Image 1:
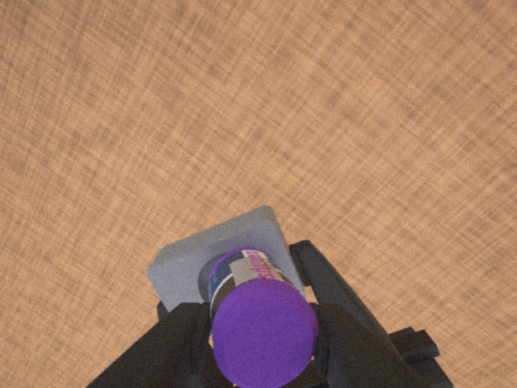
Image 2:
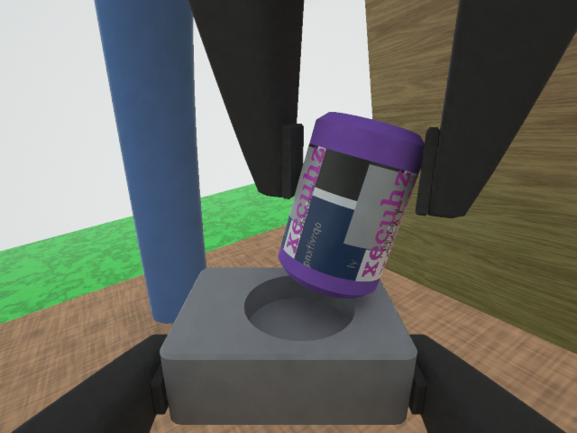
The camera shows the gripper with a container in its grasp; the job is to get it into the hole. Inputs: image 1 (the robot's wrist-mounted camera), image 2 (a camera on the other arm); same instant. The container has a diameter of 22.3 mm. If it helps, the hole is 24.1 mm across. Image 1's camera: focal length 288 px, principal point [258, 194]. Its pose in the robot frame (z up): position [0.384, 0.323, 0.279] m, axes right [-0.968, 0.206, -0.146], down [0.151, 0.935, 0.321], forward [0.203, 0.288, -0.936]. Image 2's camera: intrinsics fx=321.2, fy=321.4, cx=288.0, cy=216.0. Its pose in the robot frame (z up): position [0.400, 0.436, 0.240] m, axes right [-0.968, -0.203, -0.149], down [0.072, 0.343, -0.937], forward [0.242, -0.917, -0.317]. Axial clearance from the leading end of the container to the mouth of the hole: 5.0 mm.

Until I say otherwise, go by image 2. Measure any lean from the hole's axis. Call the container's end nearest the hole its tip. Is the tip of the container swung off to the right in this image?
No.

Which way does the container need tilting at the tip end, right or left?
Right

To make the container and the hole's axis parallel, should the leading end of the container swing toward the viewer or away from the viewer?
away

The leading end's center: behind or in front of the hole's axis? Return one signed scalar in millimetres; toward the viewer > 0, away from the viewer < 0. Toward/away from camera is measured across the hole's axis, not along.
-3.3

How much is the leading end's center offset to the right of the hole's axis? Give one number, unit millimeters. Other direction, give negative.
5.3

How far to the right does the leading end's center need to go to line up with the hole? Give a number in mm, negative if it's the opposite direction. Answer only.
-5.3
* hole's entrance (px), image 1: [233, 284]
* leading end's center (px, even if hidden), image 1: [244, 280]
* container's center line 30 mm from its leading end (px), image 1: [266, 335]
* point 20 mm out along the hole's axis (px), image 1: [227, 328]
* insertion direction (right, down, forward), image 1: [0.00, -0.28, 0.96]
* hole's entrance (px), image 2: [299, 302]
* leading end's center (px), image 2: [324, 276]
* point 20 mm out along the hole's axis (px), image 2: [300, 216]
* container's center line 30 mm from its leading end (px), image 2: [367, 142]
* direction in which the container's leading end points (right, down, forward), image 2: [-0.26, 0.94, 0.24]
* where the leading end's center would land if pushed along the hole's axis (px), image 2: [323, 295]
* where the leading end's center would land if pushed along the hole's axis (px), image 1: [245, 271]
